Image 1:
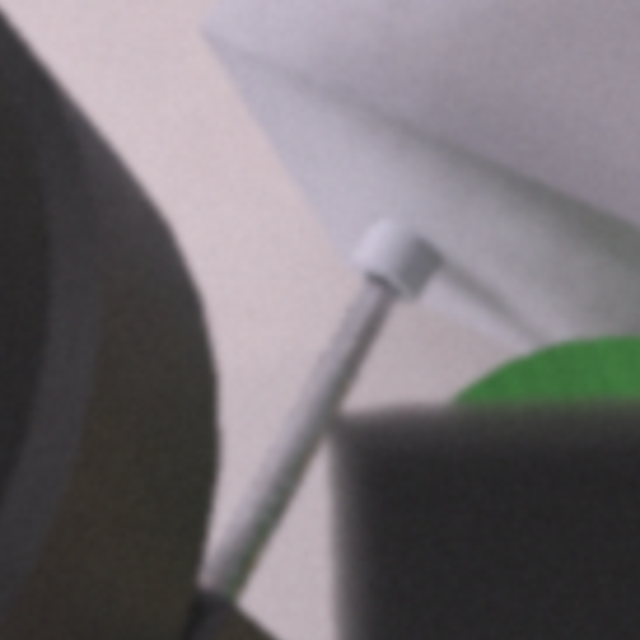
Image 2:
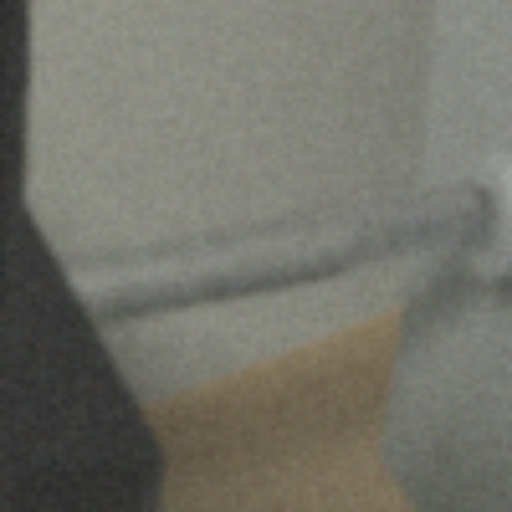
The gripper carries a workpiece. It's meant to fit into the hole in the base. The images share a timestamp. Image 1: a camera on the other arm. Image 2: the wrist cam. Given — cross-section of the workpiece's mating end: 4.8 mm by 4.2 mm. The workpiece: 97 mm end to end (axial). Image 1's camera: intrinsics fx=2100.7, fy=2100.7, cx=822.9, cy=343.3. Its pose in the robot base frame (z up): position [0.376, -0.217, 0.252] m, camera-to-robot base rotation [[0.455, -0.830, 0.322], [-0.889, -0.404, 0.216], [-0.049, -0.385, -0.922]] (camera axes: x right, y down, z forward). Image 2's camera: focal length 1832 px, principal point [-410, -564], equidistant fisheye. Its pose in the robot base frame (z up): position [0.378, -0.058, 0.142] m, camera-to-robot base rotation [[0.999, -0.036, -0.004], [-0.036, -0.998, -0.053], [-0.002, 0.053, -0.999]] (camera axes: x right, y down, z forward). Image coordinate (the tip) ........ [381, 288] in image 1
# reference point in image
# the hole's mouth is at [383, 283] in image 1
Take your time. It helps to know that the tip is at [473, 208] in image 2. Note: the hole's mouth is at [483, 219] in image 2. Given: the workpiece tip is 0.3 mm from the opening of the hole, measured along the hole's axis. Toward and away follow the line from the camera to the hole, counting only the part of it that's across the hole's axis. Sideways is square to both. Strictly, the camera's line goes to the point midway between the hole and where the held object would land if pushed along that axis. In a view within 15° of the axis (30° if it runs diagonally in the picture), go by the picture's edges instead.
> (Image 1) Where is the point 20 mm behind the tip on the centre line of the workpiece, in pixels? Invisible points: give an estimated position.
[298, 442]
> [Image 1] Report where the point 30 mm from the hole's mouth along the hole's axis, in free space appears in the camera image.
[239, 510]
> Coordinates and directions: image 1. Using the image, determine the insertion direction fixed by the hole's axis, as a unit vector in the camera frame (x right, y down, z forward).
[0.46, -0.83, 0.32]
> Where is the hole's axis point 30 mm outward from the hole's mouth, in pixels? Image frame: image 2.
[66, 280]
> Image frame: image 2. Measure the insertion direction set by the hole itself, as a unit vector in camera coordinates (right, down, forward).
[1.00, -0.04, 0.00]
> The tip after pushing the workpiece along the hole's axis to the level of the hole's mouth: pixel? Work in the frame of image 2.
[477, 207]
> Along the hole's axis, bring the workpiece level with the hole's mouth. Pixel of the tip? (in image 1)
[382, 285]
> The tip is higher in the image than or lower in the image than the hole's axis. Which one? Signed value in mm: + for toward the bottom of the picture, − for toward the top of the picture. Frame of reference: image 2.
-1
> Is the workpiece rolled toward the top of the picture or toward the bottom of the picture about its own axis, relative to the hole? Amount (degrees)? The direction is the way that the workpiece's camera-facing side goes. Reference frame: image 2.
Unclear from this view: somewhere between 25° up and 6° down. A closer look or another angle would help.
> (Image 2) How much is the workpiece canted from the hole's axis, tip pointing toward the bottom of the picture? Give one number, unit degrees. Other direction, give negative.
-4
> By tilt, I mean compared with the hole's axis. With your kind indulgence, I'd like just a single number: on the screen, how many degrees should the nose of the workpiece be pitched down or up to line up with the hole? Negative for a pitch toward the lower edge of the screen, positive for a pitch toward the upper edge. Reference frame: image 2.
-4°
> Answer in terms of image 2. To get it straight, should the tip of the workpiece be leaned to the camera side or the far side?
Lean it 3° to the far side.
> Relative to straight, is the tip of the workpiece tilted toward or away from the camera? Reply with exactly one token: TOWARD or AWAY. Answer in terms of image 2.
TOWARD
